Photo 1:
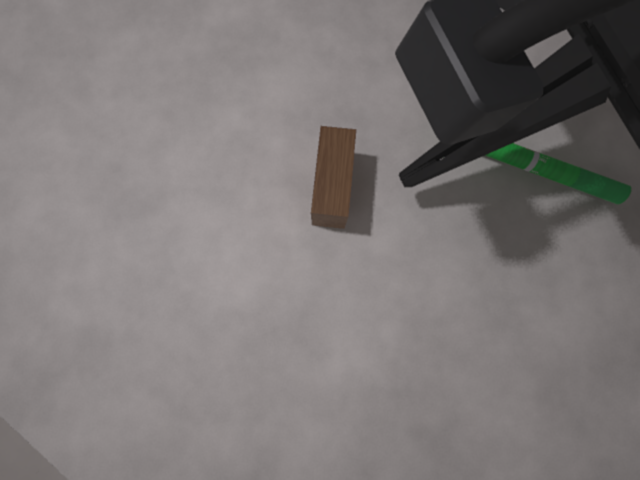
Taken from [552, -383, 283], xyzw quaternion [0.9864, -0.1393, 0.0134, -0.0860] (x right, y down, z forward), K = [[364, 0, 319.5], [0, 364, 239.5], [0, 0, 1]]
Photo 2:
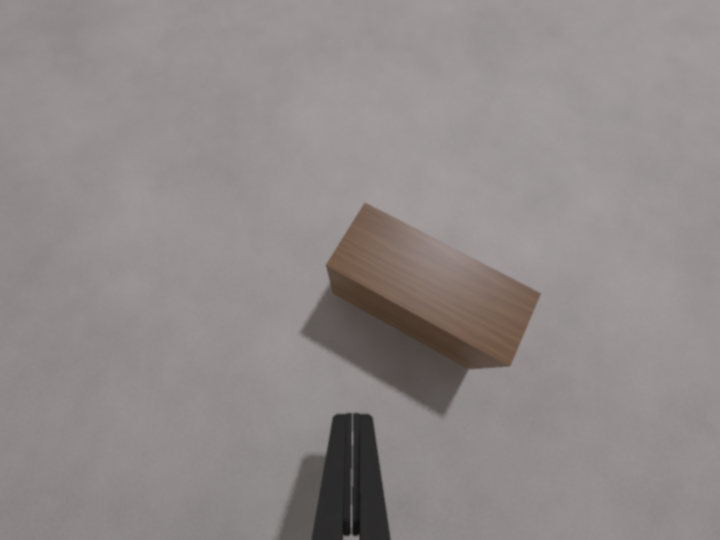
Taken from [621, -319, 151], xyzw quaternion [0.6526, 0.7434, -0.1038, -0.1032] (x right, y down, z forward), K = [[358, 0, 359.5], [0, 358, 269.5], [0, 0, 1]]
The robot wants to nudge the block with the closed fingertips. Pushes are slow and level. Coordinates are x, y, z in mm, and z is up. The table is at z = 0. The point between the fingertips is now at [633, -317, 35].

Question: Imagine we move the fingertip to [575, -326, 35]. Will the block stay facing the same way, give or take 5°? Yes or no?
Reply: No
